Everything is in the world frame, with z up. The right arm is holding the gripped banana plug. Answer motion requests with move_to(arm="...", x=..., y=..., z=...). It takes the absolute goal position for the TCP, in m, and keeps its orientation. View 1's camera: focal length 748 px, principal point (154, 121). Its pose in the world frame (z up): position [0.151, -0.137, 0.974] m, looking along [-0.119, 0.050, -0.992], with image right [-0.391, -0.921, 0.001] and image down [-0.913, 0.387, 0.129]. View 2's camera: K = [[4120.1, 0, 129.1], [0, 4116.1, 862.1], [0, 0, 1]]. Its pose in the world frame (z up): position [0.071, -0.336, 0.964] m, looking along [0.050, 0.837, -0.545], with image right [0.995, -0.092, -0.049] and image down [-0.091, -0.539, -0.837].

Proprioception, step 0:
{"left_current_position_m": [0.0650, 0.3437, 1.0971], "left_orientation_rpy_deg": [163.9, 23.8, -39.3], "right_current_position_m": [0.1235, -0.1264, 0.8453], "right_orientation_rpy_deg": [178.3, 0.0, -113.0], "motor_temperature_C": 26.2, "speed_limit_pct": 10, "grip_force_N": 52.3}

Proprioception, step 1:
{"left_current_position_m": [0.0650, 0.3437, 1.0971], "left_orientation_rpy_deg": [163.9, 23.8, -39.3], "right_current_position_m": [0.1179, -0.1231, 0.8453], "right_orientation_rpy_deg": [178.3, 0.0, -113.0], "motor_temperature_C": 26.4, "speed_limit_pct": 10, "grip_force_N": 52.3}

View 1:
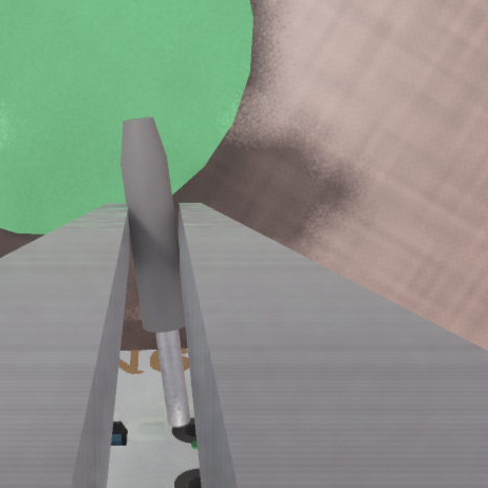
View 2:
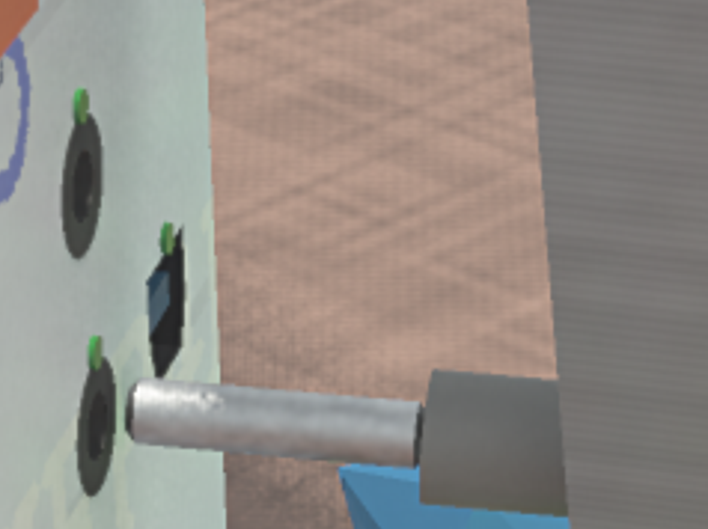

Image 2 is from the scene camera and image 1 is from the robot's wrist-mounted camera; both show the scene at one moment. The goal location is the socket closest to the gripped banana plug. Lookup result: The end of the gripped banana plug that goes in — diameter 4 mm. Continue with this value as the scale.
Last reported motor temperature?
26.4 C
